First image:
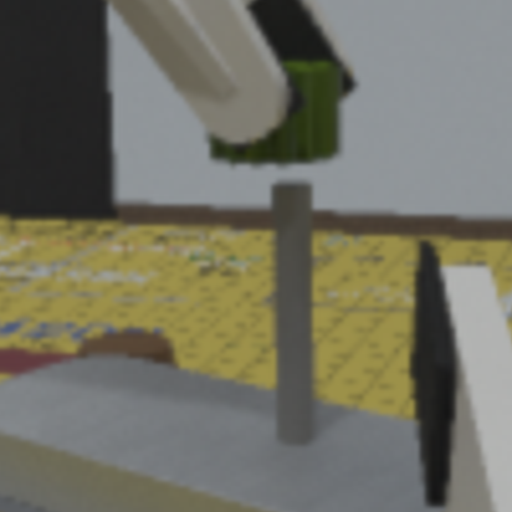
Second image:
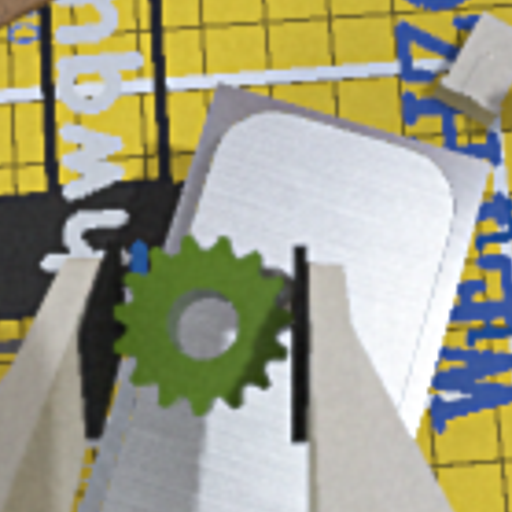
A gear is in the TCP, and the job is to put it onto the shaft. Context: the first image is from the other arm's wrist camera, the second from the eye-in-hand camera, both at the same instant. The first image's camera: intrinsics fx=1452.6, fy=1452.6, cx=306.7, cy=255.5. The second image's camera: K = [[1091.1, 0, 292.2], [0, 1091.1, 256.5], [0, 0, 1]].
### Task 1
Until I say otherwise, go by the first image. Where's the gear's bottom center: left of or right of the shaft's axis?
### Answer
Left
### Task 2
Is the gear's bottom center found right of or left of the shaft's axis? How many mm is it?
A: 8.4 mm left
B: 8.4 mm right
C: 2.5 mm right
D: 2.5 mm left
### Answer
D
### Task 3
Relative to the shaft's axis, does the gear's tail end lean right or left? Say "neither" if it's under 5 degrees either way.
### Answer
neither
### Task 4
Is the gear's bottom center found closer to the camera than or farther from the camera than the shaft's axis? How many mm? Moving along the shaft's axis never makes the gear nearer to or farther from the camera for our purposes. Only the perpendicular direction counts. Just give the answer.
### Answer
9.4 mm farther
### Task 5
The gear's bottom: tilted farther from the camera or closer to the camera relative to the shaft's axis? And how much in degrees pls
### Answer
0 degrees
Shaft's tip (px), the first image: (291, 184)
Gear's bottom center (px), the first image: (275, 155)
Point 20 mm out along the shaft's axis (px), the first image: (289, 54)
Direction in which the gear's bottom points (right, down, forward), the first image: [0.03, 0.97, 0.22]
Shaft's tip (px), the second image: (271, 288)
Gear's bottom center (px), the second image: (210, 330)
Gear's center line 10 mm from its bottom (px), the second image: (204, 325)
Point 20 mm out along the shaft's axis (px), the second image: (269, 269)
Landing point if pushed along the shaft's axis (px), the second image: (211, 332)
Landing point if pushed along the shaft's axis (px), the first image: (276, 174)
